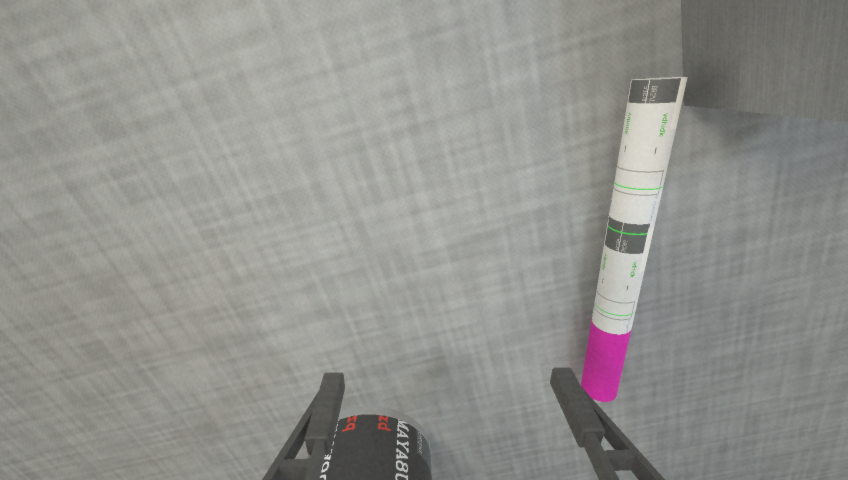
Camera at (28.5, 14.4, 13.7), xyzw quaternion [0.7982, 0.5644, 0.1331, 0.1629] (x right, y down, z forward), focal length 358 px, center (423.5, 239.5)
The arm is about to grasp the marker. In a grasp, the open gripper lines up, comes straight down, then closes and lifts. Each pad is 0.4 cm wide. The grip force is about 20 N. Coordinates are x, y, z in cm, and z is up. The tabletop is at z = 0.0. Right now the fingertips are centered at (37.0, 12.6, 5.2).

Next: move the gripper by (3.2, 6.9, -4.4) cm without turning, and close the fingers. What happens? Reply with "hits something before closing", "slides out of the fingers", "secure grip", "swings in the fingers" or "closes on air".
secure grip

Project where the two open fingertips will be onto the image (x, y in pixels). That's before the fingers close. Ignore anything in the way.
(537, 311) and (682, 308)
